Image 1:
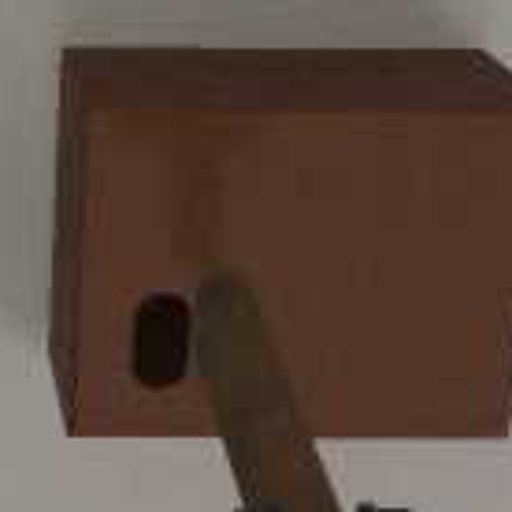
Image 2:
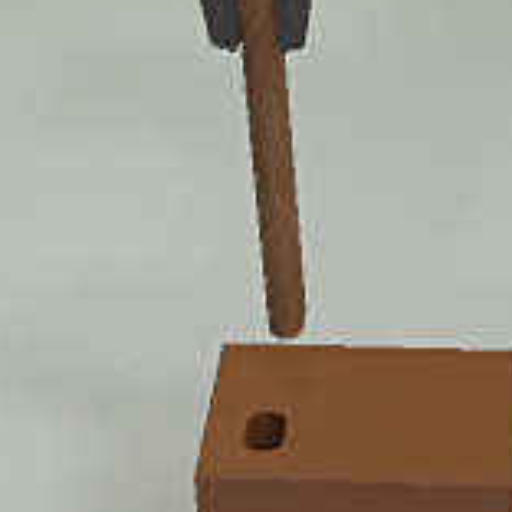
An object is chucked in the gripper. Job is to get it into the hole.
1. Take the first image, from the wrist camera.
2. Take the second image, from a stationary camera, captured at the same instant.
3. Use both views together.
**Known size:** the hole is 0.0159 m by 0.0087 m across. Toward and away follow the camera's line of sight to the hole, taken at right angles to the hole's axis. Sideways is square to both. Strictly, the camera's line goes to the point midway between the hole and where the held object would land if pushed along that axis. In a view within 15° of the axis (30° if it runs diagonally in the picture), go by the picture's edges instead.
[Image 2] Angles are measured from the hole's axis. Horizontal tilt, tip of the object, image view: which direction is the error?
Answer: Right
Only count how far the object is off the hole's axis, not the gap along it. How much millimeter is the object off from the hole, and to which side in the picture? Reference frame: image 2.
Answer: 6.2 mm to the right
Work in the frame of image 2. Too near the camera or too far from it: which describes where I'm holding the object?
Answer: Too far from it.
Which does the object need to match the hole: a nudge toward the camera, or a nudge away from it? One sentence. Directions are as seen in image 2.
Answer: It needs a nudge toward the camera.
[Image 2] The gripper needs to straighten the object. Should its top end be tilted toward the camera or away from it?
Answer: away
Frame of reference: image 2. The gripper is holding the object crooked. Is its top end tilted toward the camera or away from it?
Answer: toward
